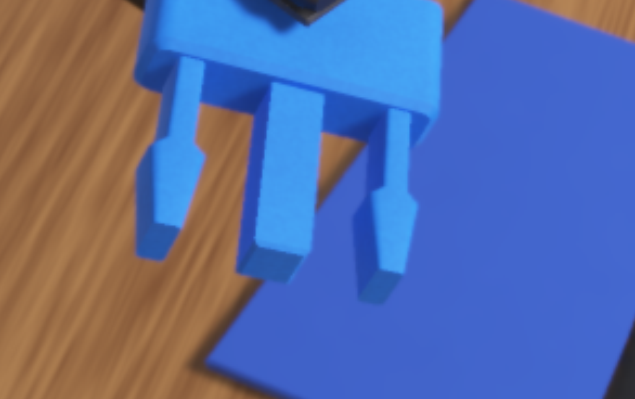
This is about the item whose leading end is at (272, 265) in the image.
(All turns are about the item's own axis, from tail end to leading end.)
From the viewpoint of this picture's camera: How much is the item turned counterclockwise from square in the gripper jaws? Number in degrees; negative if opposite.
-15
